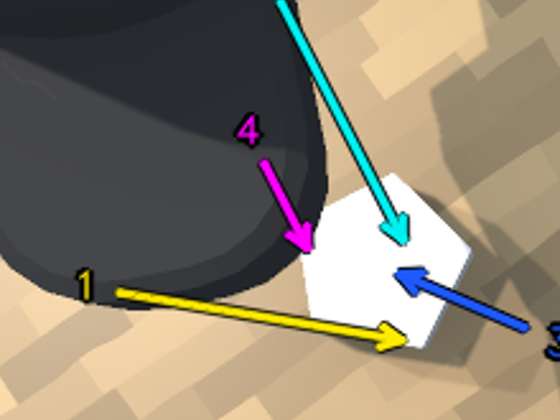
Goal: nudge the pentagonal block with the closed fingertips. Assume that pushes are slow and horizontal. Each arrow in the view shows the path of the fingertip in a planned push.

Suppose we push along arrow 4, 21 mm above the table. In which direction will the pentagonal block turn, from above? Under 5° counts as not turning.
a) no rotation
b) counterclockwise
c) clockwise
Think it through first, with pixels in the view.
The push goes from [264, 163] to [307, 248].
In the view, it goes mostly down.
The center of mass is at [382, 267].
The push's line passes left of the center of mass.
Pushing down, left of the center of mass, turns it counterclockwise.
Answer: b
